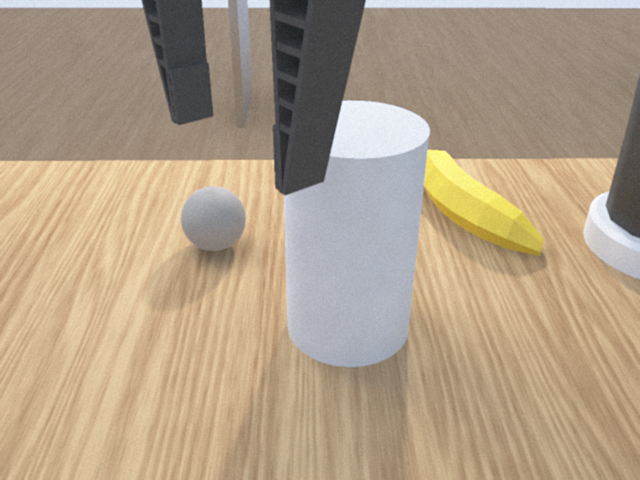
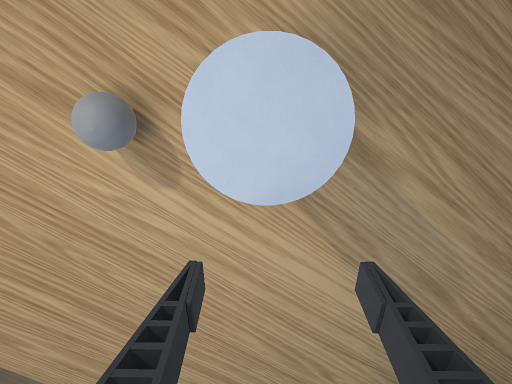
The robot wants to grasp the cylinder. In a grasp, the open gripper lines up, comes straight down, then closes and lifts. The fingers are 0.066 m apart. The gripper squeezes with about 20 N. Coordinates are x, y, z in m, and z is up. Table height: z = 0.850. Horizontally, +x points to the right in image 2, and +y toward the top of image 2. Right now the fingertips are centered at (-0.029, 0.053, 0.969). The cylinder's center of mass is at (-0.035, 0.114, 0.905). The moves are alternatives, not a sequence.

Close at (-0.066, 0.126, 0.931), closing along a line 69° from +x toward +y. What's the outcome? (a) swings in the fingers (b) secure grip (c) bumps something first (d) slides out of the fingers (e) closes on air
d

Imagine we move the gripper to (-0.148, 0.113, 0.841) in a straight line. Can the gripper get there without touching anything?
No

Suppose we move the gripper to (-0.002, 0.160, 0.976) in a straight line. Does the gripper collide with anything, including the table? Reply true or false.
false

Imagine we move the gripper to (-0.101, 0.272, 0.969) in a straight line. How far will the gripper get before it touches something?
All the way

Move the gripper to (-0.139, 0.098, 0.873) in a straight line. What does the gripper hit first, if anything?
The cylinder

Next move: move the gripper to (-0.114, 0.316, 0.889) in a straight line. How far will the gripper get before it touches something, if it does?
About 0.042 m
